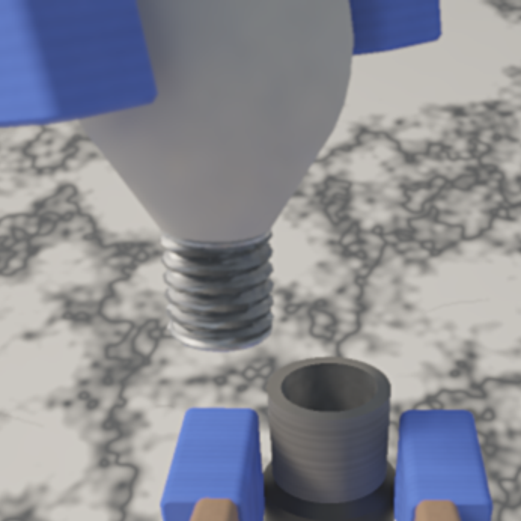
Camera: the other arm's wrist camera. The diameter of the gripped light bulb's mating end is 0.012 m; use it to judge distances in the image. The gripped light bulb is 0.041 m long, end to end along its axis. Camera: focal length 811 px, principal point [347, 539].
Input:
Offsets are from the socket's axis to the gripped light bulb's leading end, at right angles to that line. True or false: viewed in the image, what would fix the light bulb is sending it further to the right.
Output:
True
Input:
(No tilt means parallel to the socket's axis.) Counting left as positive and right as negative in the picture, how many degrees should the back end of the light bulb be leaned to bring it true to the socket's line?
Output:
2°
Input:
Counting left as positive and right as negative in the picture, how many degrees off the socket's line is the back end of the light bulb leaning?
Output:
-2°
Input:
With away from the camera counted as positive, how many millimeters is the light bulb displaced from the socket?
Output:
-7.7 mm
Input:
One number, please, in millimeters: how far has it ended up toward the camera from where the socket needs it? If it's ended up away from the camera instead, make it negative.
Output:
+7.7 mm
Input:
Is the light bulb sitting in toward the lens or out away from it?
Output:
in
